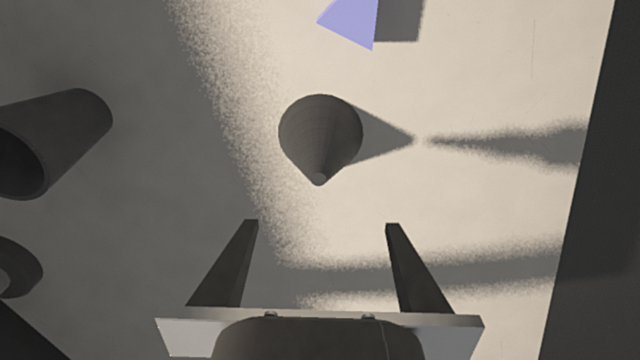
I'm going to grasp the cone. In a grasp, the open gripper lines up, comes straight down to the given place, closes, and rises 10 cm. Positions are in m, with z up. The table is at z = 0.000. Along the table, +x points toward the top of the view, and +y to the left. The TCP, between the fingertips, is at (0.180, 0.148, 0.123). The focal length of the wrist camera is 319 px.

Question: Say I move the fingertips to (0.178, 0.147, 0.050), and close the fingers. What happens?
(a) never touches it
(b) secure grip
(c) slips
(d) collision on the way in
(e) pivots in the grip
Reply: b

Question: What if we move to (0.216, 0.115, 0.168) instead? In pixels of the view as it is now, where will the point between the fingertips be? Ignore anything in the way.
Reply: (410, 229)

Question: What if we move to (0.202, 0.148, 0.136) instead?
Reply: (321, 205)

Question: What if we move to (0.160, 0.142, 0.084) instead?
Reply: (332, 211)

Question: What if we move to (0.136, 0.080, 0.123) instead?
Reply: (430, 280)
